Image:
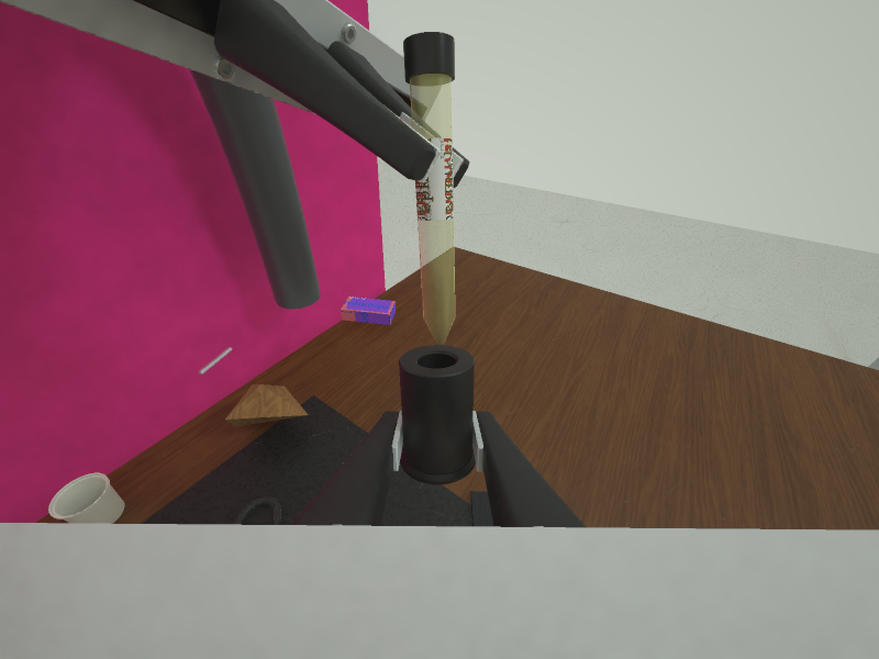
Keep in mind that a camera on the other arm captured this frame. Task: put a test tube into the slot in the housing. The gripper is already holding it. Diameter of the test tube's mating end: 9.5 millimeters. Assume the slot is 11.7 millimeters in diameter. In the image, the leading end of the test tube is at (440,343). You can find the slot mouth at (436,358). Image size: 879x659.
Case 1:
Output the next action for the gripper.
Swing the test tube's tail end 3° to the far side, pivoting on its tip. Move the test tube 1.3 mm left and 2.0 mm to the near side. Then push it straight in.
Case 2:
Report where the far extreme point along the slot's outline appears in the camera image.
(436,351)
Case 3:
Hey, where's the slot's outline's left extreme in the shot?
(417,358)
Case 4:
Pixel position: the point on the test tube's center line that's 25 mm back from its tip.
(437,261)
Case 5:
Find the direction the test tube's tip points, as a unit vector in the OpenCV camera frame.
[0.04, 0.92, 0.39]
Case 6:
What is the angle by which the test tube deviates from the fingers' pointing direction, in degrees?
56
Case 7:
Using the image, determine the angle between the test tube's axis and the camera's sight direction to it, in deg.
65
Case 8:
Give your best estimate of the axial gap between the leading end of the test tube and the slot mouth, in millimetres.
4.3
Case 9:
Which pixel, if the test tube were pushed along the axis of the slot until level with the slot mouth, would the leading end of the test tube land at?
(440,356)
